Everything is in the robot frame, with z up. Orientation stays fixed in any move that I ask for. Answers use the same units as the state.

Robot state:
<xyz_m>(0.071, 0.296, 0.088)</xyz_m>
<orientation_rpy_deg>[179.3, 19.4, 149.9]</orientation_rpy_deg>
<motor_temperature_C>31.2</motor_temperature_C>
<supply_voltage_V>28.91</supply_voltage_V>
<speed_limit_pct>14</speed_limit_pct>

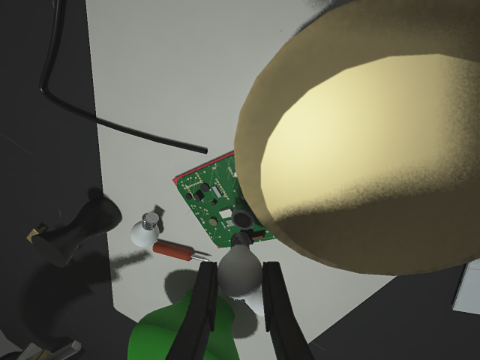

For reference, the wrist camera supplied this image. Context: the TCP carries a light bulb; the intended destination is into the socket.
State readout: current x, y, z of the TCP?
(0.071, 0.296, 0.088)
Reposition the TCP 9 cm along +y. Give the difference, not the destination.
(0.000, 0.090, 0.000)
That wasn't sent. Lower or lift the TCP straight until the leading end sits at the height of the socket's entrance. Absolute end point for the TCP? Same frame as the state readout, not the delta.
(0.071, 0.296, 0.079)
